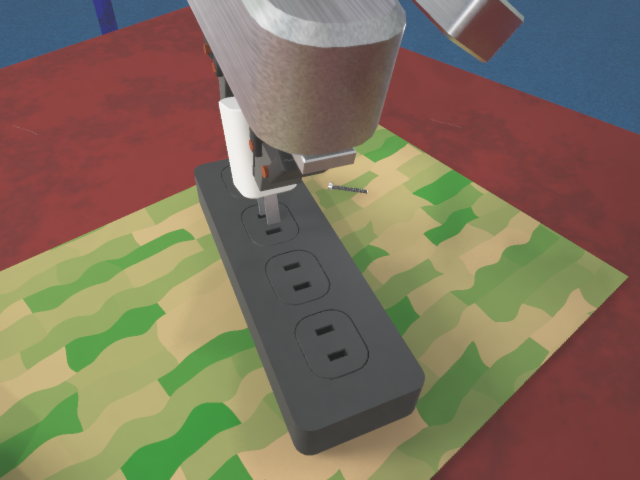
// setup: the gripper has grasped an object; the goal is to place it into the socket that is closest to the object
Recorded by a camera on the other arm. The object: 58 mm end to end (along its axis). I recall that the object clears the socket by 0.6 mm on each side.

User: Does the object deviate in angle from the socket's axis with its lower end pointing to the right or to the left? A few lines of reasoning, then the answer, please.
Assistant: Lower end at (270, 218)
10 mm back along its center line: (267, 200)
If it were straight, that would be at (269, 203)
The difference has a component of 1.9 px to the left
At about 2.08 px/mm, that's 1.9 / 2.08 = 0.9 mm
Its tail end leans asin(0.9 / 10) = 5° that way, so its lower end points to the right
So: right

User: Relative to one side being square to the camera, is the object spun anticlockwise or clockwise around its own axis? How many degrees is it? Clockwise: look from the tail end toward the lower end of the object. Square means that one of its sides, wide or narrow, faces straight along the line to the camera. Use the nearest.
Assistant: 14° anticlockwise

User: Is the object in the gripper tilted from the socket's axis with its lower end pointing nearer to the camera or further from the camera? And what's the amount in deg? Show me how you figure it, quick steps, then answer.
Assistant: Lower end at (270, 218)
10 mm back along its center line: (267, 200)
If it were straight, that would be at (269, 203)
The difference has a component of 4.1 px further from the camera
At about 1.35 px/mm, that's 4.1 / 1.35 = 3.0 mm
Its tail end leans asin(3.0 / 10) = 17° that way, so its lower end points nearer to the camera
So: 17° nearer
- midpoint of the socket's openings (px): (269, 222)
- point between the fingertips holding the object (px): (258, 142)
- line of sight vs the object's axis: 65°
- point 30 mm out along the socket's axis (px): (267, 174)
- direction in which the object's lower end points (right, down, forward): [0.09, 0.88, 0.47]
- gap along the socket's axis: 3.6 mm
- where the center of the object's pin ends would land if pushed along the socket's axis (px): (270, 223)
